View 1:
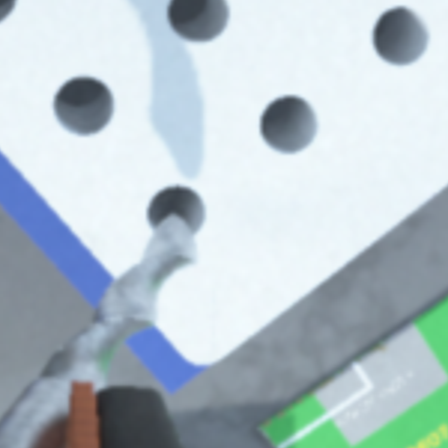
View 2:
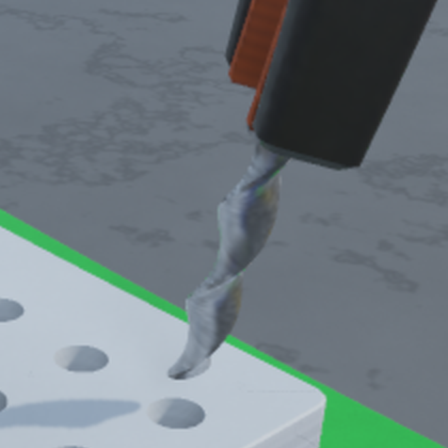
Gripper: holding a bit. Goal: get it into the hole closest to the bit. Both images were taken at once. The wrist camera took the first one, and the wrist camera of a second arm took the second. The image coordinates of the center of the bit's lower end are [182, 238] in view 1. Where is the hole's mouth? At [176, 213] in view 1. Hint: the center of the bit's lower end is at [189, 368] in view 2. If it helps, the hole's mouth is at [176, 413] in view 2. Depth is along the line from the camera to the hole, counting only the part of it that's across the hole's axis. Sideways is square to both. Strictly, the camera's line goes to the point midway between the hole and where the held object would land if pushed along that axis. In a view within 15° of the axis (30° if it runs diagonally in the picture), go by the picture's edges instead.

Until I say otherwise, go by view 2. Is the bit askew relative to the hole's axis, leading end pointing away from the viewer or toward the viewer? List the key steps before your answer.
If it were straight, the bit would be seen about 60° from end-on
It's seen about 39° from end-on
Its back end leans 60 - 39 = 21° toward the viewer, so its leading end points away from the viewer
Answer: away
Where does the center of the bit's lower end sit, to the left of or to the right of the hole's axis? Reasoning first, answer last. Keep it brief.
Leading end at [189, 368], hole at [176, 413]
Gap along the axis ≈ 6.9 mm
Pushed straight in, it lands at [184, 413]
Its miss has a component of 8.7 px to the right
Scale that way ≈ 7.71 px/mm
Offset = 8.7 / 7.71 = 1.1 mm
Answer: right
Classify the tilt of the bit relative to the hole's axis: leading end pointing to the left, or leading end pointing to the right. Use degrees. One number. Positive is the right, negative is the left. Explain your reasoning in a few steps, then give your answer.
Leading end at [189, 368]
30 mm back along its center line: [248, 208]
If it were straight, that would be at [209, 148]
The difference has a component of 42.7 px to the right
At about 8.74 px/mm, that's 42.7 / 8.74 = 4.9 mm
Its back end leans asin(4.9 / 30) = 9° that way, so its leading end points to the left
Answer: -9
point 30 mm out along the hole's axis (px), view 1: [210, 297]
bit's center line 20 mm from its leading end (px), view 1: [130, 308]
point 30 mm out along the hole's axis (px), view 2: [195, 201]
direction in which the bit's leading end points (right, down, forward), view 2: [-0.18, 0.77, 0.62]
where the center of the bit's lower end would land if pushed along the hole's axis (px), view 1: [176, 222]
